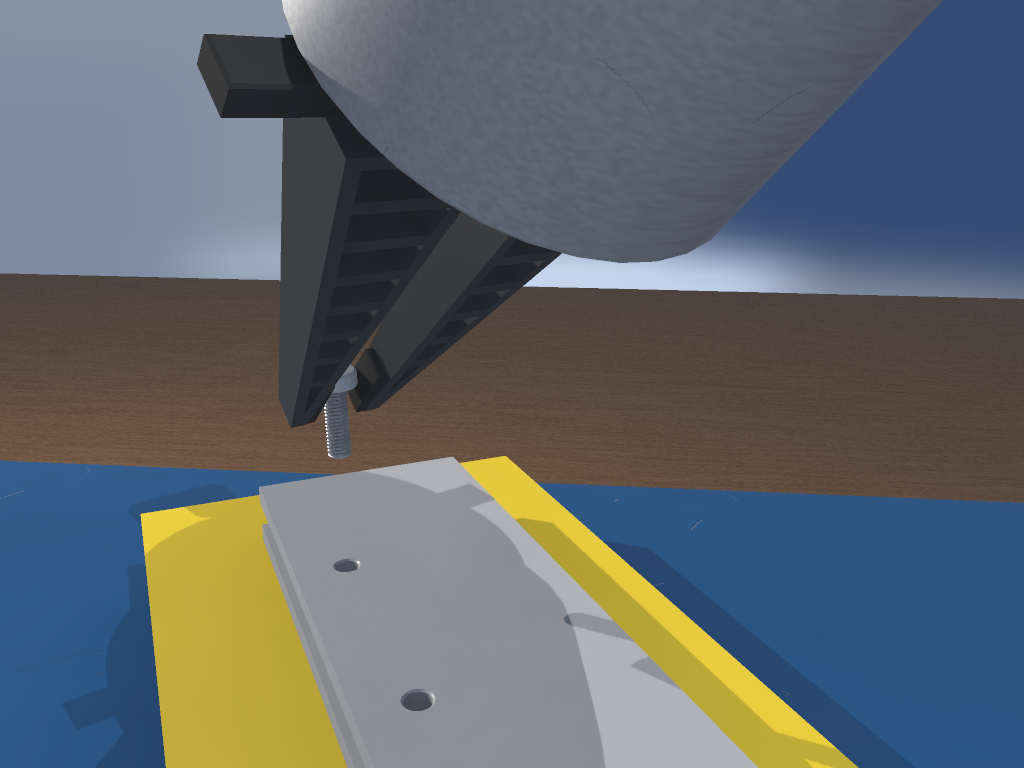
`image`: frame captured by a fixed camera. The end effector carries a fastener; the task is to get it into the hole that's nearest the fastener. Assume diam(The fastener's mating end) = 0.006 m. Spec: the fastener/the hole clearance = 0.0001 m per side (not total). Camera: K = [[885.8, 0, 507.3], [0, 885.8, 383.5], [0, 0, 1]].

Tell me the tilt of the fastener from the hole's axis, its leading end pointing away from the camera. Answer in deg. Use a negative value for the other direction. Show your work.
Leading end at (339,453)
10 mm back along its center line: (336,417)
If it were straight, that would be at (337,416)
The difference has a component of 0.8 px nearer to the camera
At about 1.35 px/mm, that's 0.8 / 1.35 = 0.6 mm
Its top leans asin(0.6 / 10) = 3° that way, so its leading end points further from the camera
=> 3
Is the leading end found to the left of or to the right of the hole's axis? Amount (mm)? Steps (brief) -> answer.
Leading end at (339,453), hole at (347,565)
Gap along the axis ≈ 31.4 mm
Pushed straight in, it lands at (345,564)
Its miss has a component of 1.6 px to the left
Scale that way ≈ 3.86 px/mm
Offset = 1.6 / 3.86 = 0.4 mm
=> left, 0.4 mm
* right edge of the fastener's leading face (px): (351,452)
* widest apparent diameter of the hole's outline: 24 px
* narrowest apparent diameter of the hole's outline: 12 px
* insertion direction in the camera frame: [-0.01, 0.95, 0.31]
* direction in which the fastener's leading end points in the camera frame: [0.00, 0.93, 0.37]
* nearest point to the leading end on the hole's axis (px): (341,454)
